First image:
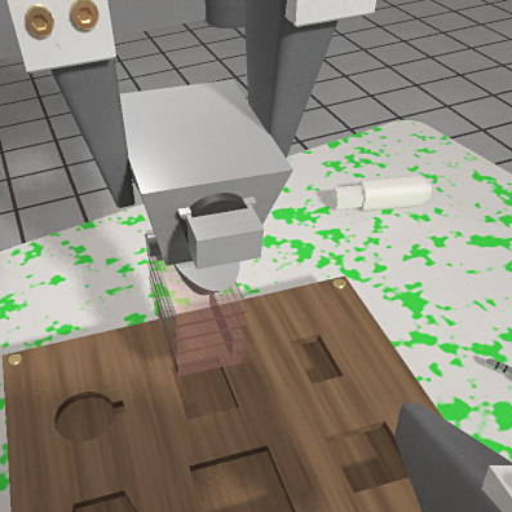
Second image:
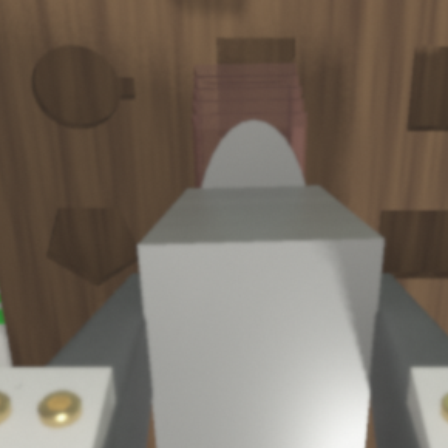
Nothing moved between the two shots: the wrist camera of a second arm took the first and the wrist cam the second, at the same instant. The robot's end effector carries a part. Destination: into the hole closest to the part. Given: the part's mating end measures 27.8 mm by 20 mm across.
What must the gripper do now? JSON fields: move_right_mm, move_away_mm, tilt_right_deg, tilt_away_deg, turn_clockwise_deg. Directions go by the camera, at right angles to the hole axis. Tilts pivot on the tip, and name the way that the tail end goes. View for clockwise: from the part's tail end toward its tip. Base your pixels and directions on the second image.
{"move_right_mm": 2.6, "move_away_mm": -0.3, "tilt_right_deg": -3, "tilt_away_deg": -3, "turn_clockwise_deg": 0}
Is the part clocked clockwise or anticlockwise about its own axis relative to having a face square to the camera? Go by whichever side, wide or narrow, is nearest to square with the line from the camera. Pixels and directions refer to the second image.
Clockwise
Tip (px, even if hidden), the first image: [193, 348]
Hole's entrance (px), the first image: [203, 386]
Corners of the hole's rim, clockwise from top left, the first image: [170, 366], [217, 355], [238, 406], [187, 420]
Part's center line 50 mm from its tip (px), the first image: [193, 240]
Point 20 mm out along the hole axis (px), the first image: [200, 352]
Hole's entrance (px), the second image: [255, 89]
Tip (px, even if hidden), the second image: [244, 124]
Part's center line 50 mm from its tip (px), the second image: [252, 238]
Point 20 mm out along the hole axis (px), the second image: [255, 117]
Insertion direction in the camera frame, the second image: [0.00, -0.49, 0.87]
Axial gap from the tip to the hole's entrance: 23.4 mm
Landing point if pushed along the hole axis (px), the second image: [245, 89]
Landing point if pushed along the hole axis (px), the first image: [197, 388]
